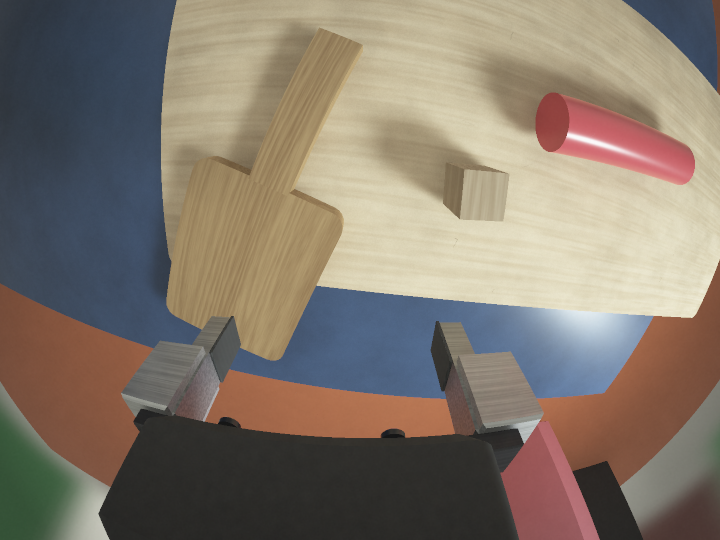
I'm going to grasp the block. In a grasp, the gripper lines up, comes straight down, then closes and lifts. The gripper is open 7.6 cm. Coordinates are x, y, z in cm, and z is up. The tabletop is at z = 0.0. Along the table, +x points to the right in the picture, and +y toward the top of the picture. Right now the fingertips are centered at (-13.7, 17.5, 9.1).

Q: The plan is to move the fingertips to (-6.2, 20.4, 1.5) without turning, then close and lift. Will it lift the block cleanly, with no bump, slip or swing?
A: Yes.
